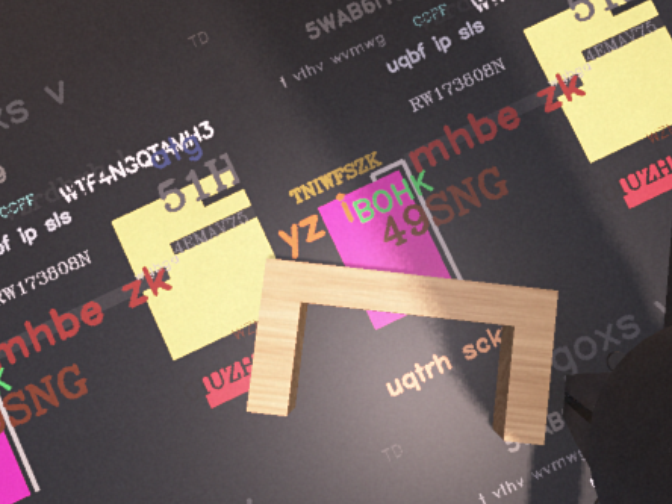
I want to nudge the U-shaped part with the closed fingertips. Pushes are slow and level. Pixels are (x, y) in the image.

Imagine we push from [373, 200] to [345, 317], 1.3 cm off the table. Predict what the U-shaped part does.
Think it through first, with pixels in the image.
In the image, it goes mostly down.
The center of mass is at [404, 326].
The push's line passes left of the center of mass.
Pushing down, left of the center of mass, turns it counterclockwise.
Answer: It slides, and turns counterclockwise by about 20° (seen from above).
